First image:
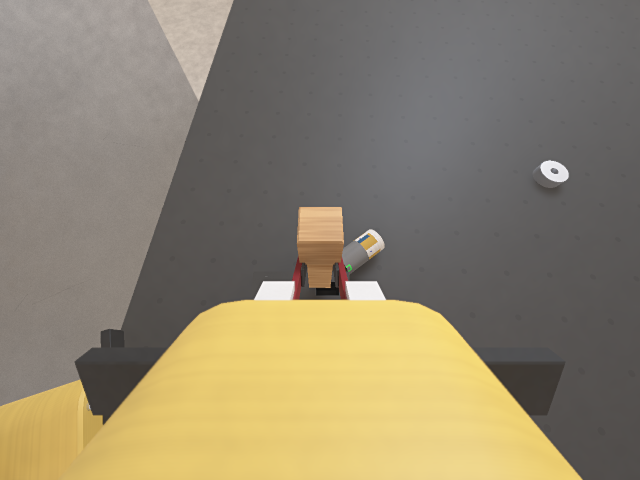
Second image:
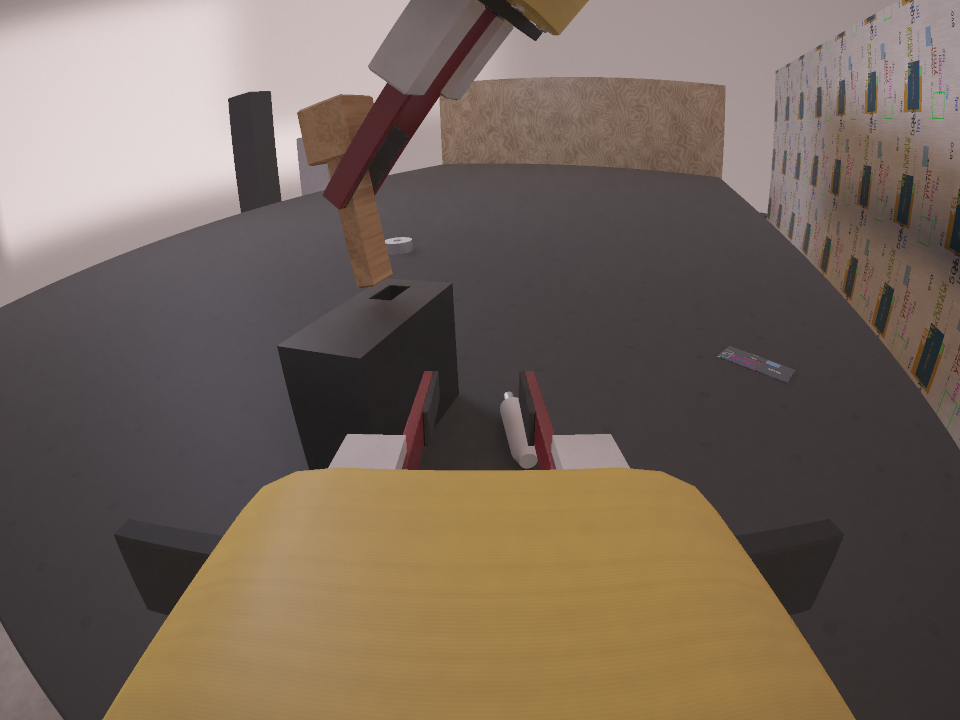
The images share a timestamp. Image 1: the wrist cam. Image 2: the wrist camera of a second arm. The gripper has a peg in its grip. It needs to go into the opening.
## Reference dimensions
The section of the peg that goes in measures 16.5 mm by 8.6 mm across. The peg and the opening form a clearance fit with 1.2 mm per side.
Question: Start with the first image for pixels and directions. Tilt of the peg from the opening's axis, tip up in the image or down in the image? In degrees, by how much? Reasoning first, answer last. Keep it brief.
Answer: Tip at [319, 283]
50 mm back along its center line: [320, 252]
If it were straight, that would be at [319, 264]
The difference has a component of 12.4 px up in the image
At about 1.56 px/mm, that's 12.4 / 1.56 = 7.9 mm
Its rear end leans asin(7.9 / 50) = 9° that way, so its tip points down in the image
So: 9° down
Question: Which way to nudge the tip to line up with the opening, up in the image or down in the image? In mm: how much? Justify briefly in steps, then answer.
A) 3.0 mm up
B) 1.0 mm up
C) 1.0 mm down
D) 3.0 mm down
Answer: Tip at [319, 283], opening at [327, 288]
Gap along the axis ≈ 6.6 mm
Pushed straight in, it lands at [319, 284]
Its miss has a component of 3.7 px up in the image
Scale that way ≈ 1.22 px/mm
Offset = 3.7 / 1.22 = 3.0 mm
So: D
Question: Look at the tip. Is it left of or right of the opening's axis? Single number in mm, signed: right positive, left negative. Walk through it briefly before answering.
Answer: Tip at [319, 283], opening at [327, 288]
Gap along the axis ≈ 6.6 mm
Pushed straight in, it lands at [319, 284]
Its miss has a component of 7.5 px left
Scale that way ≈ 1.22 px/mm
Offset = 7.5 / 1.22 = 6.1 mm
So: -6.1
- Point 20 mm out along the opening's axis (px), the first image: [327, 283]
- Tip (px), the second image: [375, 282]
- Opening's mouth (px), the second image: [390, 292]
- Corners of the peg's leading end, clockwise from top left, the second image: [361, 288], [378, 278], [390, 276], [373, 286]
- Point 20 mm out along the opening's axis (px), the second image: [385, 249]
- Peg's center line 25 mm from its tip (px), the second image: [362, 227]
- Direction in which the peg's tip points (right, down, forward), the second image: [0.18, 0.90, 0.38]
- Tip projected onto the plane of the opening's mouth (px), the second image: [377, 296]
